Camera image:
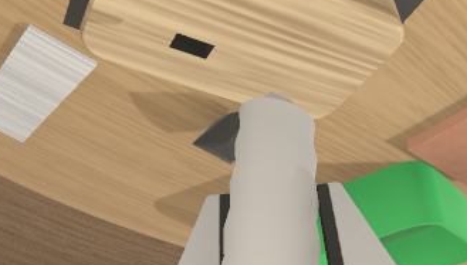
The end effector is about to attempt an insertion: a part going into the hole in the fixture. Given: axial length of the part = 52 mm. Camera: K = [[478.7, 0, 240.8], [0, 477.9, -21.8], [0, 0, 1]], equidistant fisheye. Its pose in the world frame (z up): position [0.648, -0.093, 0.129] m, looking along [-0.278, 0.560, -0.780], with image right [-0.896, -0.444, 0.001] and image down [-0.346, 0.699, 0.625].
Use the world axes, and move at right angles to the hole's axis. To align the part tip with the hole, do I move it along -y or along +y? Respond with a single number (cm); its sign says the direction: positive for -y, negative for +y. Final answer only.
-1.08

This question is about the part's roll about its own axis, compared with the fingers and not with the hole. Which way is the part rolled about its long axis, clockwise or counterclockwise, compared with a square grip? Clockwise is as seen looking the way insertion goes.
clockwise

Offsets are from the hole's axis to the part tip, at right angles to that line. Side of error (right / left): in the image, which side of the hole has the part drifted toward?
Right

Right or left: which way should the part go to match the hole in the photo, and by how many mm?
Left, 20.5 mm

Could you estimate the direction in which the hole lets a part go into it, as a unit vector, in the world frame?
[0.00, 0.00, -1.00]

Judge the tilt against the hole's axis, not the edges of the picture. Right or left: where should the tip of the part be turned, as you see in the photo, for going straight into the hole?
left

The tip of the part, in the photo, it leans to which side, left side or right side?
right

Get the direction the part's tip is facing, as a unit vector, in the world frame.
[-0.17, 0.17, -0.97]

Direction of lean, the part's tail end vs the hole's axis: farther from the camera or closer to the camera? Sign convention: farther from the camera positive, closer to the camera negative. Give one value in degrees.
-13

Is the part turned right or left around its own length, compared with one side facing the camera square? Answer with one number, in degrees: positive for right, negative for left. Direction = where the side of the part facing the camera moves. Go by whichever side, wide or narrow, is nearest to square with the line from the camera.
+25

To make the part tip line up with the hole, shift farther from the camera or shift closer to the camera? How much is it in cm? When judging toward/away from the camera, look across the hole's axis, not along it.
farther, 0.24 cm

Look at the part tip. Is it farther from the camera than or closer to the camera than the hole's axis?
closer

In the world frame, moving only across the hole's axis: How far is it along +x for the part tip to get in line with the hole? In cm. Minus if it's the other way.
+1.75

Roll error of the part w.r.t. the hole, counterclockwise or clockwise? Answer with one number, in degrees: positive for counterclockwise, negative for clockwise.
+3

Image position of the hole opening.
(191, 46)

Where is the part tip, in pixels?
(278, 99)

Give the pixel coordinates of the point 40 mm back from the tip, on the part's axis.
(272, 254)

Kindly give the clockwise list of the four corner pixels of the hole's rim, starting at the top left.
(176, 32), (215, 45), (205, 59), (168, 47)

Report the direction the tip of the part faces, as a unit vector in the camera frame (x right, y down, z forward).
[0.08, -0.43, 0.90]

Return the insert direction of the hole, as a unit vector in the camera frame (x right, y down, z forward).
[0.00, -0.63, 0.78]

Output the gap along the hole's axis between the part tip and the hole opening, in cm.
1.79 cm

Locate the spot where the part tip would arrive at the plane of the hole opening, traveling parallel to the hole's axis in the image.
(274, 41)
